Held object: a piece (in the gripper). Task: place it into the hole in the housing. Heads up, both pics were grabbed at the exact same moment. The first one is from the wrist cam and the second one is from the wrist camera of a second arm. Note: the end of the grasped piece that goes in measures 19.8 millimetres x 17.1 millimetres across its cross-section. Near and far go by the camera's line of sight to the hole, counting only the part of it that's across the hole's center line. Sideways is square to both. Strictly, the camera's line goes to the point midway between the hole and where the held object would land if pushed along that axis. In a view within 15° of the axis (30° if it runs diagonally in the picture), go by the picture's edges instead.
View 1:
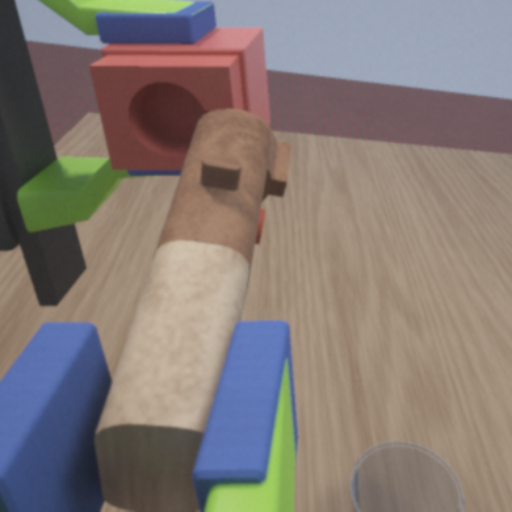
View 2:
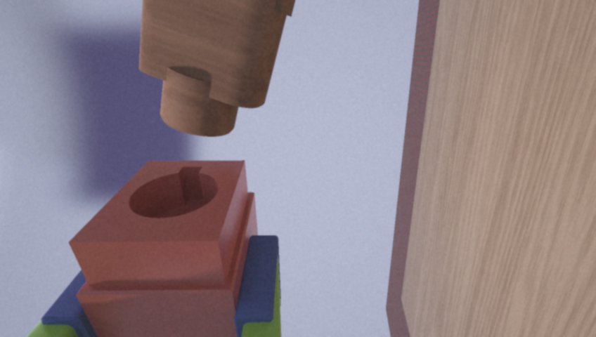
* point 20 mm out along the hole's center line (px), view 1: (136, 154)
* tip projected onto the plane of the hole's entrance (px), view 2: (204, 156)
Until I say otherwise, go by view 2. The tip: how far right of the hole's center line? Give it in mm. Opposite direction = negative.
7.5
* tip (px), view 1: (236, 141)
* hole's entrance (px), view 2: (175, 192)
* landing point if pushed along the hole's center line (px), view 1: (244, 126)
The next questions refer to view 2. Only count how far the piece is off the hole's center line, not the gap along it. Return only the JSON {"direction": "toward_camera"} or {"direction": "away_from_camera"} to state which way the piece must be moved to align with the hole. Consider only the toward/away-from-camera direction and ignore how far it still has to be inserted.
{"direction": "toward_camera"}
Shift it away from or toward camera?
Toward
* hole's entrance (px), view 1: (168, 120)
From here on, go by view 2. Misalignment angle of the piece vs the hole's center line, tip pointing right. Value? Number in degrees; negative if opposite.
-16
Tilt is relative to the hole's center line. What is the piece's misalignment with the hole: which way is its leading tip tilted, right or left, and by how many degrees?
Left, 16 degrees
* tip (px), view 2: (198, 121)
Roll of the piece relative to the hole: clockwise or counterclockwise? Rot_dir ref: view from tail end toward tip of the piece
clockwise
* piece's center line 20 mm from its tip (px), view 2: (211, 35)
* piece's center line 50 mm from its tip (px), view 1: (186, 353)
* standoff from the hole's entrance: 9.4 mm
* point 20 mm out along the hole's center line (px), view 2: (153, 95)
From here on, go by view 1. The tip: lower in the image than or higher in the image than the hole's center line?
lower
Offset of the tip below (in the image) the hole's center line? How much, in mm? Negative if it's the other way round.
1.5
